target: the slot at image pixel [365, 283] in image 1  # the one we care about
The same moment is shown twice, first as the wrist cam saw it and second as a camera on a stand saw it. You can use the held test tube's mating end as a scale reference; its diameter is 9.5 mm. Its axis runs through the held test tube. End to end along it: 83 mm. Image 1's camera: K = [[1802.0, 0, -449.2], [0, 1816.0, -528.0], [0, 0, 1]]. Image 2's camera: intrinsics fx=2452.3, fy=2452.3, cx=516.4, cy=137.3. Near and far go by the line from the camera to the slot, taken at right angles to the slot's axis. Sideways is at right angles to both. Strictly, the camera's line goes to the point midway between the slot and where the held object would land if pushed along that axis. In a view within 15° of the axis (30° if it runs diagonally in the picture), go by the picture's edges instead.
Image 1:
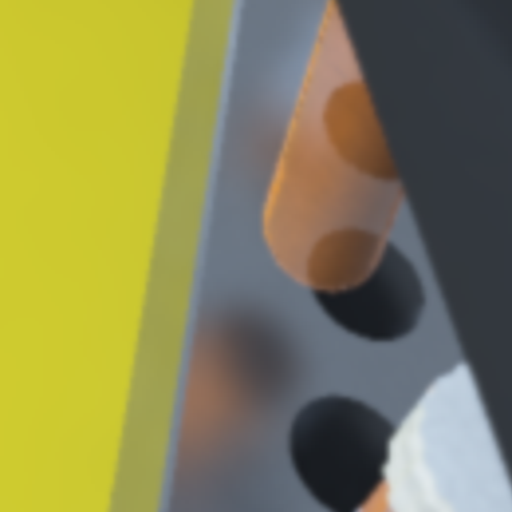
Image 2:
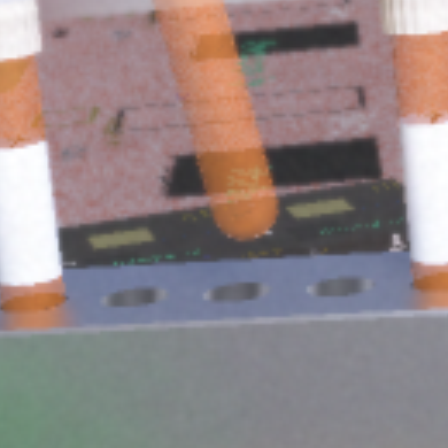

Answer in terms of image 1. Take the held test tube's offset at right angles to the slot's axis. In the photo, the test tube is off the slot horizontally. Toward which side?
The left side
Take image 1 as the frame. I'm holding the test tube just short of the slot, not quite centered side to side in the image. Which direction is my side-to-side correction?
Rightward.
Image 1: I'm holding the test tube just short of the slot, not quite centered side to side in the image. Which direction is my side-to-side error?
Leftward.
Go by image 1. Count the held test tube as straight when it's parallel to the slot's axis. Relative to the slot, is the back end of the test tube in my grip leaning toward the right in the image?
No
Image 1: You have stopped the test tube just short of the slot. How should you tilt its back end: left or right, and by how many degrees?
Right, 6°
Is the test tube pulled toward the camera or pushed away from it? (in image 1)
pulled
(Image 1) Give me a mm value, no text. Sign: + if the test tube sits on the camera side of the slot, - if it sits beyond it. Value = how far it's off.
6.7
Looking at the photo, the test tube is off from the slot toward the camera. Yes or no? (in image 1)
Yes
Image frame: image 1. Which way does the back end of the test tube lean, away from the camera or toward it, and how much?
Away from the camera, 7 degrees.
